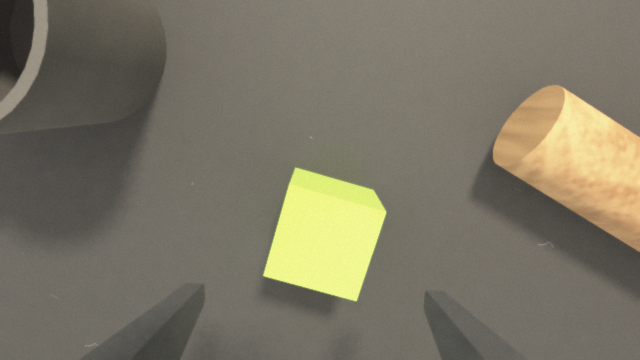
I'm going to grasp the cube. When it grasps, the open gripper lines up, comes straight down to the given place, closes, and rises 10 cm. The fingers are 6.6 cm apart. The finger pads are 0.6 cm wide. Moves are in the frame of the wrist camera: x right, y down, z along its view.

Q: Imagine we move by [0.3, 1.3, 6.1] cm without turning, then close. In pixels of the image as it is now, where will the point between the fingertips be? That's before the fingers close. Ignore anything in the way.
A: [323, 286]

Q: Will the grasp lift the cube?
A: No.
